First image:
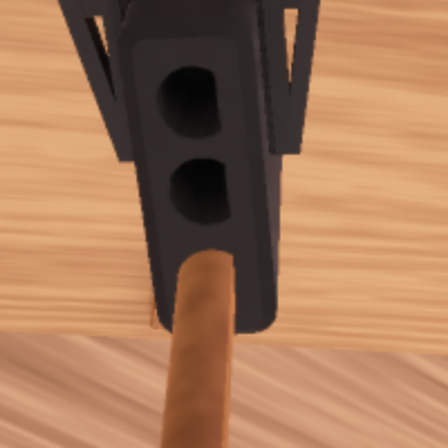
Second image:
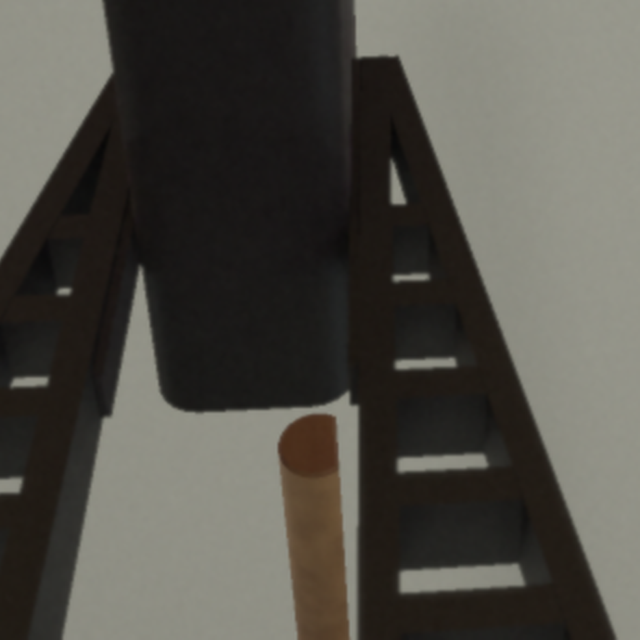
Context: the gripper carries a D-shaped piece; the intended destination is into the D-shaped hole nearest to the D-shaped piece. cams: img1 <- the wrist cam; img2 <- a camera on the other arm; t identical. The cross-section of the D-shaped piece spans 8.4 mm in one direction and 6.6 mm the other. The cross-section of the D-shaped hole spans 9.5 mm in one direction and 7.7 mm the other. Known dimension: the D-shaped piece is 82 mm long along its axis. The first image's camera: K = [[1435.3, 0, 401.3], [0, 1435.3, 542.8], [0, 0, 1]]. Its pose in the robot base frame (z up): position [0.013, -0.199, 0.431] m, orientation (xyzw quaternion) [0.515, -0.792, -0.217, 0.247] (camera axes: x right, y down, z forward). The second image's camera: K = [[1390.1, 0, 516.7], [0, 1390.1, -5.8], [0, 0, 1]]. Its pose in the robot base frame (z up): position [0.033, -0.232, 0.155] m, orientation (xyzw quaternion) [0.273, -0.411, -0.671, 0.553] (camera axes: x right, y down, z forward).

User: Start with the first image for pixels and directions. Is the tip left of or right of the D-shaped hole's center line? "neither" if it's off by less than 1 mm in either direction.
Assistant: right

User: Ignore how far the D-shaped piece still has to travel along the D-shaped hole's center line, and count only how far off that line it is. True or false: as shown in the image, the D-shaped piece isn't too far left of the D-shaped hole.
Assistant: True

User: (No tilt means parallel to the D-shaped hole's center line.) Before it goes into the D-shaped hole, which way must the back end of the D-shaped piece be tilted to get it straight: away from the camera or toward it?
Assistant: The back end must be tilted 5.4° toward the camera.

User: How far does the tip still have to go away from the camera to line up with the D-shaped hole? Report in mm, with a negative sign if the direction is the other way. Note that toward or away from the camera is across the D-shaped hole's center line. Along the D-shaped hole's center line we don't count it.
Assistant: +1.8

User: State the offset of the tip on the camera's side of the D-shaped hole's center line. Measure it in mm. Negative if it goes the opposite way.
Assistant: +1.8
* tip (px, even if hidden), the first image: (213, 278)
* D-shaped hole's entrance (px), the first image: (204, 191)
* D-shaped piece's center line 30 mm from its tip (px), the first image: (202, 440)
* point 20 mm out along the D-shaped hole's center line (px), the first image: (195, 261)
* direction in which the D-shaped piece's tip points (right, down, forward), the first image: [-0.05, -0.69, 0.72]
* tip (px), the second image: (315, 442)
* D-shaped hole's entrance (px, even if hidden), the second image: (276, 250)
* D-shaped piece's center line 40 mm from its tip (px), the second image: (330, 632)
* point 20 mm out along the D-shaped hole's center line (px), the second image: (287, 390)
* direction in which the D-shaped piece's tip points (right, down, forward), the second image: [0.04, -0.80, -0.60]
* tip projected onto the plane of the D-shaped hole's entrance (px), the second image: (303, 257)
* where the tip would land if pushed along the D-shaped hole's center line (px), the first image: (224, 182)
